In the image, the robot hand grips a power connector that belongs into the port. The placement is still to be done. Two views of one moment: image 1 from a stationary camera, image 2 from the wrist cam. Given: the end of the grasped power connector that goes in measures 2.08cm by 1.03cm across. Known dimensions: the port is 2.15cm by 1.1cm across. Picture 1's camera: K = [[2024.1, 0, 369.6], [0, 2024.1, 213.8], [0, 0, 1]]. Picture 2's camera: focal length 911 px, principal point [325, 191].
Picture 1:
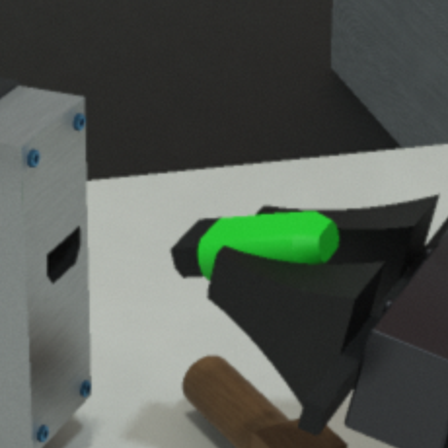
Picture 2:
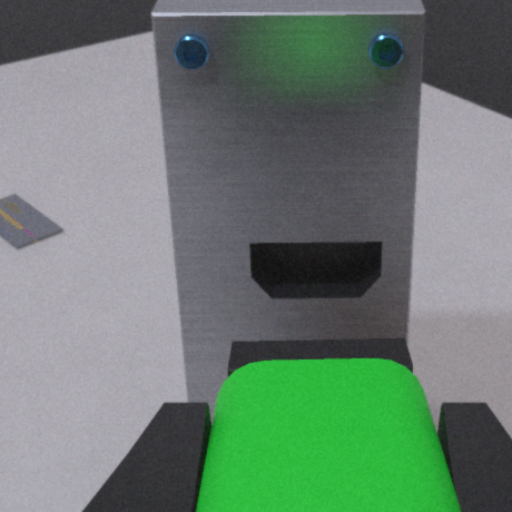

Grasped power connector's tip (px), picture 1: [188, 250]
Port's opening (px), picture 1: [64, 256]
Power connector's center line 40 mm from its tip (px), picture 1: [320, 242]
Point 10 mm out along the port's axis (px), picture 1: [95, 262]
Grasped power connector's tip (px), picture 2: [319, 378]
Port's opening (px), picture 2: [316, 270]
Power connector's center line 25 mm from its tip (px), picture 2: [326, 492]
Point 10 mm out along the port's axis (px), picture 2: [316, 306]
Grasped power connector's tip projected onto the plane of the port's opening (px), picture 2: [316, 220]
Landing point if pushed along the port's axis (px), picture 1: [63, 226]

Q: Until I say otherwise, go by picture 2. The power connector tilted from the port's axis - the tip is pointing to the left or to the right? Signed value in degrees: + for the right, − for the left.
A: -1

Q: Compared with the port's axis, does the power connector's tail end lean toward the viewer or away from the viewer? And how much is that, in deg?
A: Toward, 14 degrees

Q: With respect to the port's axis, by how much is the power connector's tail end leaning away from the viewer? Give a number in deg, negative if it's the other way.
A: -14

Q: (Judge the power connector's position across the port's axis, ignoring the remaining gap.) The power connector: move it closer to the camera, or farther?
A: Farther

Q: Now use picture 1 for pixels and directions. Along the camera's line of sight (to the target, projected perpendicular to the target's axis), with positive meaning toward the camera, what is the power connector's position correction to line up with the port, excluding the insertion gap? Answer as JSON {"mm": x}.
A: {"mm": -4}

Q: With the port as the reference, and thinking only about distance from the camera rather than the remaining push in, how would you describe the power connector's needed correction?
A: Further from the camera
